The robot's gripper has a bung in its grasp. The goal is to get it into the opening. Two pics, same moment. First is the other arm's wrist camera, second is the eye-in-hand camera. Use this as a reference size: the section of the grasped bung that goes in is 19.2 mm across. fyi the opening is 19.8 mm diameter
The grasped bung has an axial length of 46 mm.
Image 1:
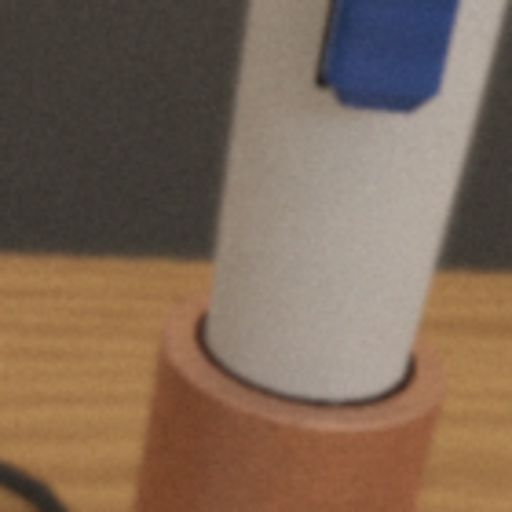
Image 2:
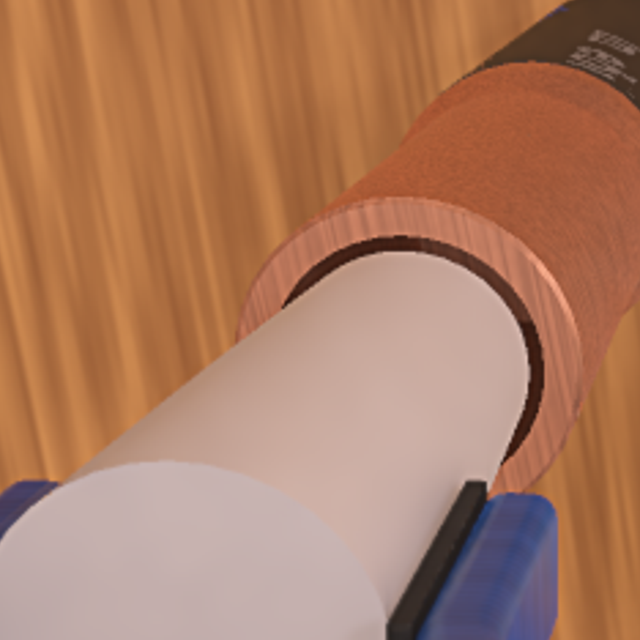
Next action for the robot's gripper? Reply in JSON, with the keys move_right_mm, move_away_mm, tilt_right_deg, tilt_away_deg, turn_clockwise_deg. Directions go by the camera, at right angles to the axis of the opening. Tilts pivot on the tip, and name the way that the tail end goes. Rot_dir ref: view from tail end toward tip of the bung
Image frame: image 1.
{"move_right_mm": 0.0, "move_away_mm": 0.0, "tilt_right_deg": 0, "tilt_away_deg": 0, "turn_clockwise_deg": 0}
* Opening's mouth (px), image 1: [305, 347]
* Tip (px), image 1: [305, 345]
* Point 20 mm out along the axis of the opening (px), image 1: [348, 138]
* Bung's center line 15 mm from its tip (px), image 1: [337, 191]
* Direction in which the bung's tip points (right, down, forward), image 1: [-0.15, 0.87, 0.46]
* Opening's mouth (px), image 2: [407, 368]
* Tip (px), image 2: [407, 369]
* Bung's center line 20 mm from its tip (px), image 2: [330, 468]
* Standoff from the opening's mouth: 0.2 mm
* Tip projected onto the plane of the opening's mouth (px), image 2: [407, 368]
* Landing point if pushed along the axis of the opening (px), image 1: [305, 347]
